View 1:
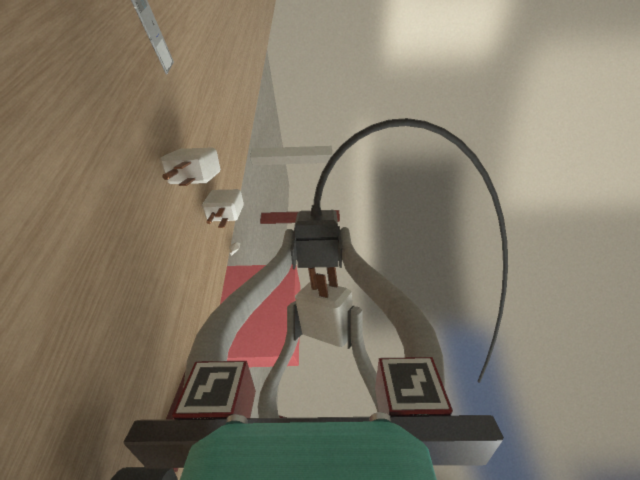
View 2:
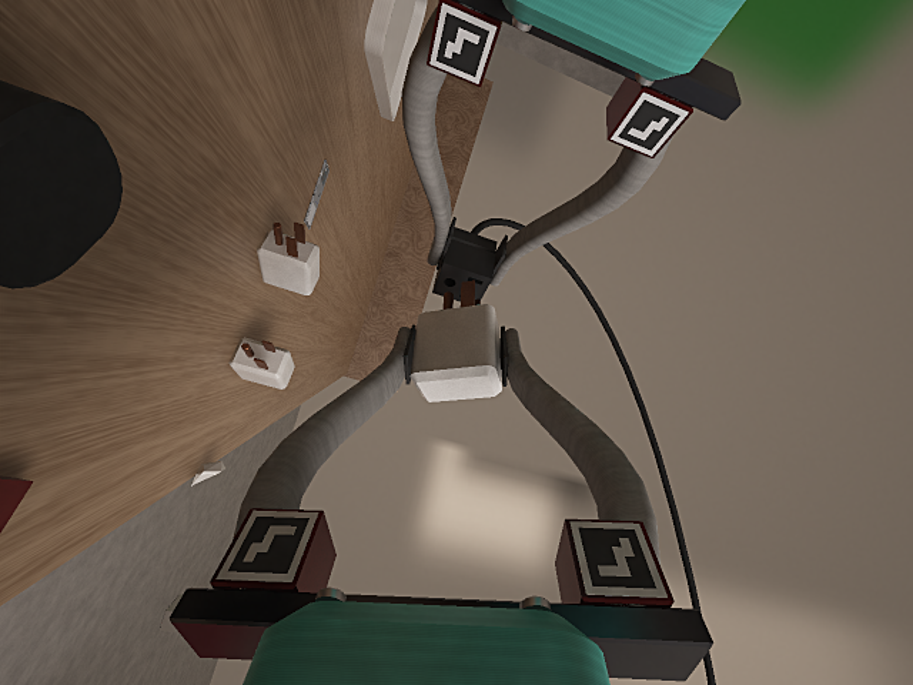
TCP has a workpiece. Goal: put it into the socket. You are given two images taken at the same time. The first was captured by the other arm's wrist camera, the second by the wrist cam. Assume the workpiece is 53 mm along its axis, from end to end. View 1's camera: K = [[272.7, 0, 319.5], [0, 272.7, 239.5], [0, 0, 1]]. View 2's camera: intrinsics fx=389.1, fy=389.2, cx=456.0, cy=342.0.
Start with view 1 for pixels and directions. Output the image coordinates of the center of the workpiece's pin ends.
(318, 267)
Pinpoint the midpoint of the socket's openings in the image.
(318, 258)
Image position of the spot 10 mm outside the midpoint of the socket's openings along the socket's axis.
(319, 272)
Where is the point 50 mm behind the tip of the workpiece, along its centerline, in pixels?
(328, 329)
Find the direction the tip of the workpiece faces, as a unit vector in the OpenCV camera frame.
[-0.13, -0.92, -0.38]
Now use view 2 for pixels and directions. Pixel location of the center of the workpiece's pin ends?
(460, 292)
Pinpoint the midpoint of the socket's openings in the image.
(461, 286)
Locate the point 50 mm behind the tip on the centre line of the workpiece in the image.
(457, 382)
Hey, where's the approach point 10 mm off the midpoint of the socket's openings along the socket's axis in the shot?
(458, 301)
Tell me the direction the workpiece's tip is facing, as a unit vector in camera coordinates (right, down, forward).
[0.04, -0.80, 0.59]
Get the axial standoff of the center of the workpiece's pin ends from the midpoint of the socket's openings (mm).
6 mm
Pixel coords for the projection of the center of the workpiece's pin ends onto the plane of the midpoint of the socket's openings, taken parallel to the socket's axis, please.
(462, 284)
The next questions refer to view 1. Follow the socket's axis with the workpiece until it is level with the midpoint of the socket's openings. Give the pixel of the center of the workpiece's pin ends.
(318, 260)
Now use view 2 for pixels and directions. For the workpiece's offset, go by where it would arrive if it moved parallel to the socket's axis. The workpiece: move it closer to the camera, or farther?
Farther
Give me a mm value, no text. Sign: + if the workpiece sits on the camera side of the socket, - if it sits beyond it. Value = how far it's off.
2
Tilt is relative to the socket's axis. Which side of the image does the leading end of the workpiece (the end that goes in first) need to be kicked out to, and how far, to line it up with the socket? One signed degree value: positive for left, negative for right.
-6°
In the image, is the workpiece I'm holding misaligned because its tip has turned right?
No
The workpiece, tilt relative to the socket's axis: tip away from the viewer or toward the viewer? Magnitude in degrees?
away, 1 deg
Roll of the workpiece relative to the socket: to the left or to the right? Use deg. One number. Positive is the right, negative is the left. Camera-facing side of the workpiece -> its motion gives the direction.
-31
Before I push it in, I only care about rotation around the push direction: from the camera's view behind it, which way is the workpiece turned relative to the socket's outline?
Counterclockwise
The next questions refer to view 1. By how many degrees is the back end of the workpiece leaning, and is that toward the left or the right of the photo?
5°, toward the right.
